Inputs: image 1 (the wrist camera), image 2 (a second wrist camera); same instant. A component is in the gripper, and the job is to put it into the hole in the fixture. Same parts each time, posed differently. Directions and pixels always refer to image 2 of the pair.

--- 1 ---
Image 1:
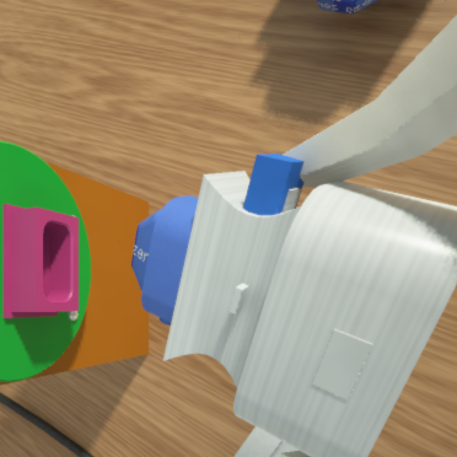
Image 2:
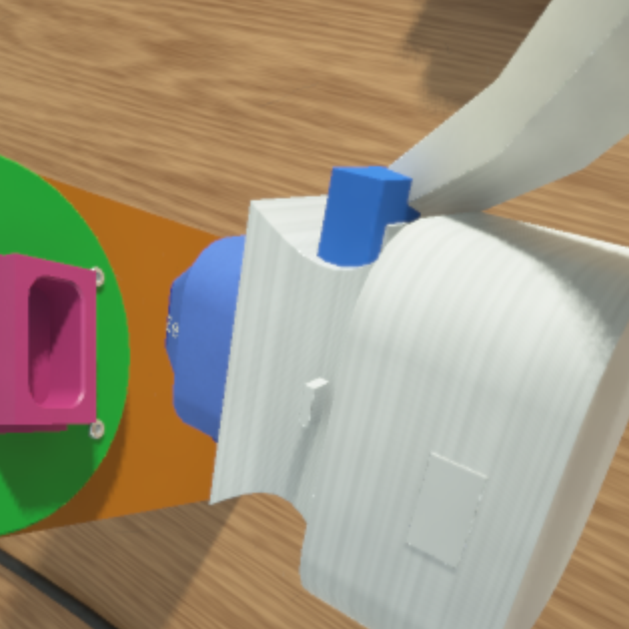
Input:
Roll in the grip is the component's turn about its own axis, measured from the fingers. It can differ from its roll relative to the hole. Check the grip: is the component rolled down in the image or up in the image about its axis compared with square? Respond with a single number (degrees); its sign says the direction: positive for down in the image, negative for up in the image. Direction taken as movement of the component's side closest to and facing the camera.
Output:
+16

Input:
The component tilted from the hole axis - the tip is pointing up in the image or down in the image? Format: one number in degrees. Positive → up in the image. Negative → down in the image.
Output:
+21

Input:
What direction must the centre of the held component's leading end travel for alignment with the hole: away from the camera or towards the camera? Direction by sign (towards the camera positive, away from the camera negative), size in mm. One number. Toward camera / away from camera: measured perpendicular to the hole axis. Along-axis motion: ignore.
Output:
+3
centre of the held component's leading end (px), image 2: (182, 314)
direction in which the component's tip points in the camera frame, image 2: [-0.79, -0.37, 0.50]

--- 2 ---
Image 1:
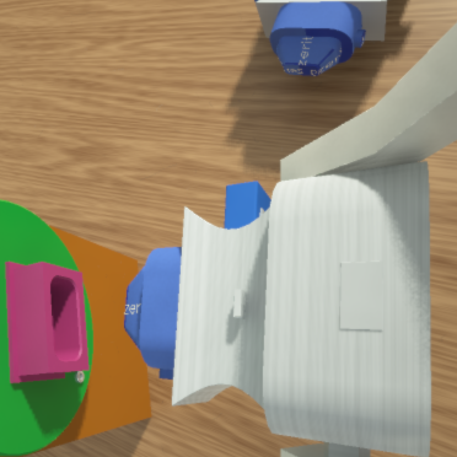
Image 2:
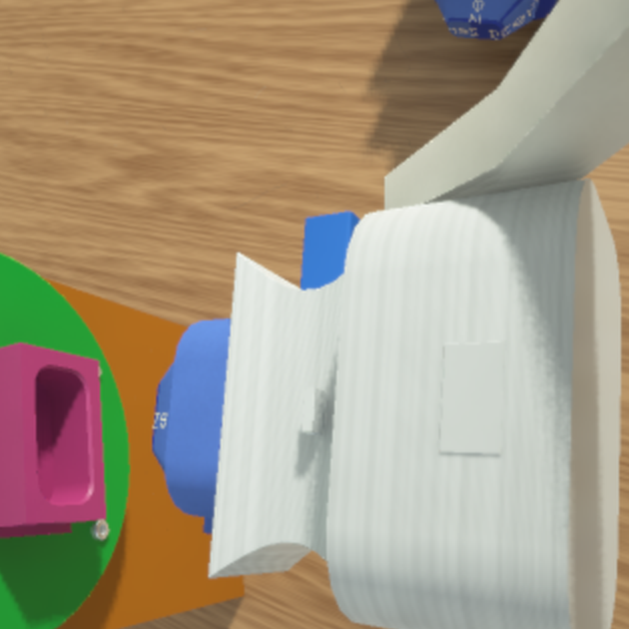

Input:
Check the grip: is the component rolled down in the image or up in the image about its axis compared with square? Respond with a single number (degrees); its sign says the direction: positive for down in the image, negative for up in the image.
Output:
-9

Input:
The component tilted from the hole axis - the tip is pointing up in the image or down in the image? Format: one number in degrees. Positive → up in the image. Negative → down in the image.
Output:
+8

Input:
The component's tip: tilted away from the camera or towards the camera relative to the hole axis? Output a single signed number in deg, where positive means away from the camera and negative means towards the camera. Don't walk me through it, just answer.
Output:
+5

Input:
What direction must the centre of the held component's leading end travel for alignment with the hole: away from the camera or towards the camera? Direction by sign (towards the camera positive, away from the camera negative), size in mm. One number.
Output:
+5
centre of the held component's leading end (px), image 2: (168, 419)
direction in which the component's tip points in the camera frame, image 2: [-0.85, 0.00, 0.53]
